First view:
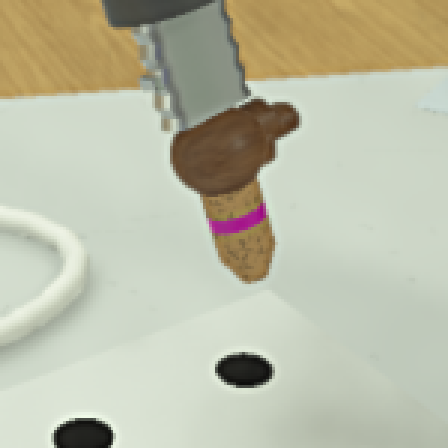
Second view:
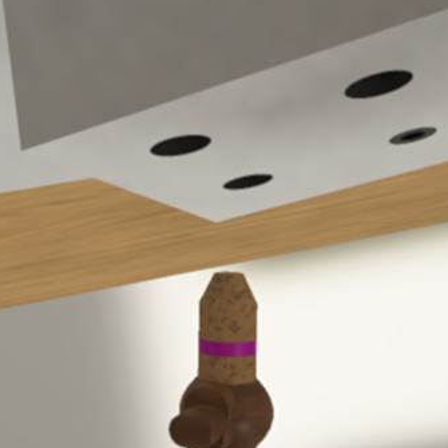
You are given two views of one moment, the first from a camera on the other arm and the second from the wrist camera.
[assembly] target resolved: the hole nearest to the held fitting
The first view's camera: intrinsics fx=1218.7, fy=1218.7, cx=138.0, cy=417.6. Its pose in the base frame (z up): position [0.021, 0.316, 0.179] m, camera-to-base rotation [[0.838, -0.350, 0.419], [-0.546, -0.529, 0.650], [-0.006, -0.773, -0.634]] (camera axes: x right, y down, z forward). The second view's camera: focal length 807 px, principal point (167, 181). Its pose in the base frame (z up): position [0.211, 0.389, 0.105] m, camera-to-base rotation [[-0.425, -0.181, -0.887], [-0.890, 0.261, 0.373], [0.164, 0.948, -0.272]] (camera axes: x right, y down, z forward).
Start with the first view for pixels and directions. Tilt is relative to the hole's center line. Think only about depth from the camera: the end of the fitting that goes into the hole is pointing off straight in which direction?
Toward the camera
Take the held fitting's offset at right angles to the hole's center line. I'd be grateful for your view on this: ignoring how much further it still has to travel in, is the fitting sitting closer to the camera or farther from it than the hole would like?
closer
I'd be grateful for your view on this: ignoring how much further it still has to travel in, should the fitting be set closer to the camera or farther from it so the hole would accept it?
farther
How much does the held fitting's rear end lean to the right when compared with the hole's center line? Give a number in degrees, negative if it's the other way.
-18
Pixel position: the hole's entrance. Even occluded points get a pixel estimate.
(244, 370)
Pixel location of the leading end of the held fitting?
(254, 275)
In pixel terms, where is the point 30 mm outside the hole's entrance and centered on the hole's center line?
(255, 188)
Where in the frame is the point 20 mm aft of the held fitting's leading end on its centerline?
(214, 138)
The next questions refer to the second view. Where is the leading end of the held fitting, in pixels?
(228, 273)
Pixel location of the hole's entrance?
(180, 145)
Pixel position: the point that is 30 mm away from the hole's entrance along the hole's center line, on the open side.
(220, 363)
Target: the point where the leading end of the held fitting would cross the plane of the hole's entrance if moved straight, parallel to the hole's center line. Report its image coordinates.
(204, 142)
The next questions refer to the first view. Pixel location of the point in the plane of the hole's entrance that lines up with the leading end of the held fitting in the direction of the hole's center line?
(247, 384)
